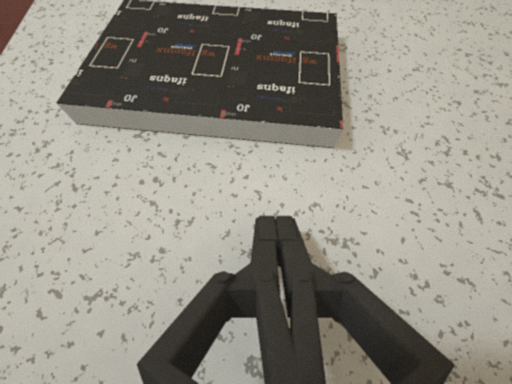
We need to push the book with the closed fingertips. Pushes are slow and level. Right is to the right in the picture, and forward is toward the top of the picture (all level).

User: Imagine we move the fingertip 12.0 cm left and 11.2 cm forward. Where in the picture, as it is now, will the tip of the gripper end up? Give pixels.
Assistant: (106, 82)

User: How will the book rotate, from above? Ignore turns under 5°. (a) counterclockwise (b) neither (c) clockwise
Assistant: c

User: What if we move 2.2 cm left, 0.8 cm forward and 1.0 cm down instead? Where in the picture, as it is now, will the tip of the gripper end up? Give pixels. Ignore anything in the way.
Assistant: (235, 221)

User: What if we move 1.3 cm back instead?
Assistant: (274, 253)

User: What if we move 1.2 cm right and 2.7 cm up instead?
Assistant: (306, 209)

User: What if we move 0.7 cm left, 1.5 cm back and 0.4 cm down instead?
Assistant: (261, 258)
